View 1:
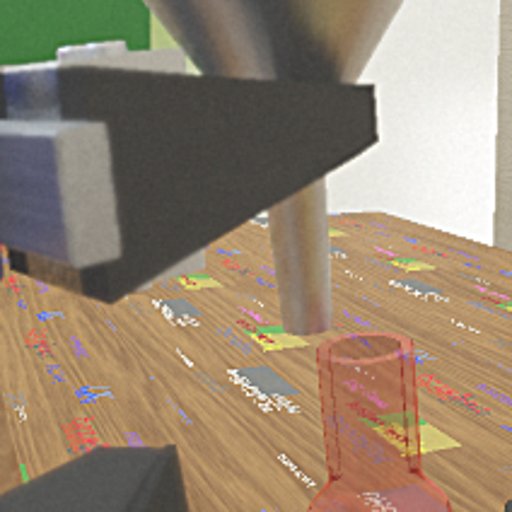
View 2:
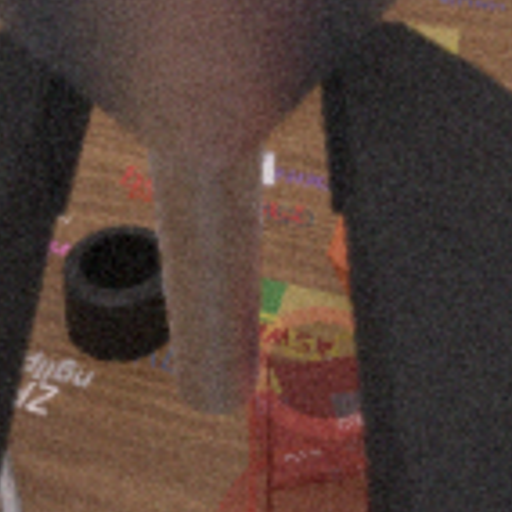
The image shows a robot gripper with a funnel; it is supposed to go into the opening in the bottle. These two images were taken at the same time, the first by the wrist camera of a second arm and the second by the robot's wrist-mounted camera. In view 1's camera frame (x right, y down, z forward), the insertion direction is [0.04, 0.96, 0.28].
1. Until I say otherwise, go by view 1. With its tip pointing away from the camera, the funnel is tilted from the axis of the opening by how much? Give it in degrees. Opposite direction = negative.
-0.7
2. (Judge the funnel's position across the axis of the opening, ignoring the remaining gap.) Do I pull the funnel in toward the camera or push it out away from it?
Pull it in toward the camera, 7 mm.
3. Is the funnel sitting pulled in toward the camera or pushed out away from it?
Pushed out away from the camera, 7 mm.
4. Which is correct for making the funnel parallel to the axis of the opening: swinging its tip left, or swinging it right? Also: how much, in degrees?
left, 0.6°
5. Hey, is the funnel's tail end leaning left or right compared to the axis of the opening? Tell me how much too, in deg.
left, 0.6°
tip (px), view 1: x=308, y=327
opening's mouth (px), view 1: x=364, y=346
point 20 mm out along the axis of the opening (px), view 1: x=356, y=233
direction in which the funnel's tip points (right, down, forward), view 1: [0.05, 0.96, 0.27]
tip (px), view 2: x=217, y=376
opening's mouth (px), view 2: x=322, y=367
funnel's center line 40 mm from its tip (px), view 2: x=202, y=71
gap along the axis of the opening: 2 mm
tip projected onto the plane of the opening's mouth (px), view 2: x=217, y=389
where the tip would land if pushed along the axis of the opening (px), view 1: x=309, y=338
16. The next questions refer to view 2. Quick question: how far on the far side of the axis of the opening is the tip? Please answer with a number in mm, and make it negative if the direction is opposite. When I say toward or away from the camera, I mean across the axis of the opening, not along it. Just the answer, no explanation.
-3
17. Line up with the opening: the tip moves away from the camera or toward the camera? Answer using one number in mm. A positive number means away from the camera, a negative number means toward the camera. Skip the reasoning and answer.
3
